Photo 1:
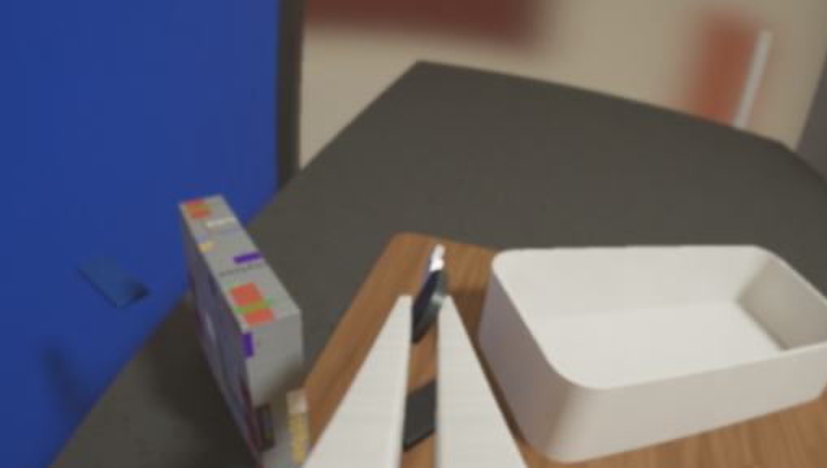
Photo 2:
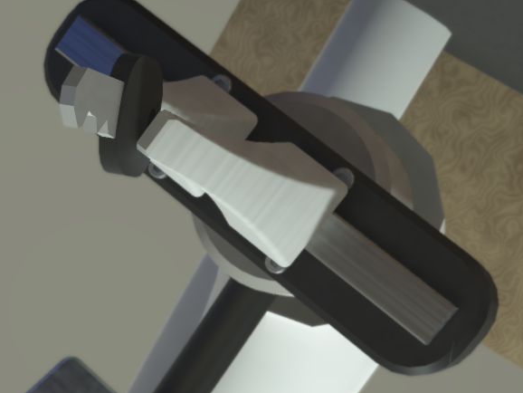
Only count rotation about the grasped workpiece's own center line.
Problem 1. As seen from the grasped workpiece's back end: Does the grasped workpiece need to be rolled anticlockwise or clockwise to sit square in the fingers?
anticlockwise
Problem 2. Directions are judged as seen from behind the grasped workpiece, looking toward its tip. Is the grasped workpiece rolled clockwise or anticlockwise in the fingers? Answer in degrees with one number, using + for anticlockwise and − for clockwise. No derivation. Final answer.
-27.7
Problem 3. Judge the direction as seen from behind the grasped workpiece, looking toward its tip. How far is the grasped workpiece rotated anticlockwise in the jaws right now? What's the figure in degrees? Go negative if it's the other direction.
-27.7
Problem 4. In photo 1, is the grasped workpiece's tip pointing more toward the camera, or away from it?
away
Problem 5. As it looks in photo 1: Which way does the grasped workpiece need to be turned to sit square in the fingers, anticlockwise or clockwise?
anticlockwise
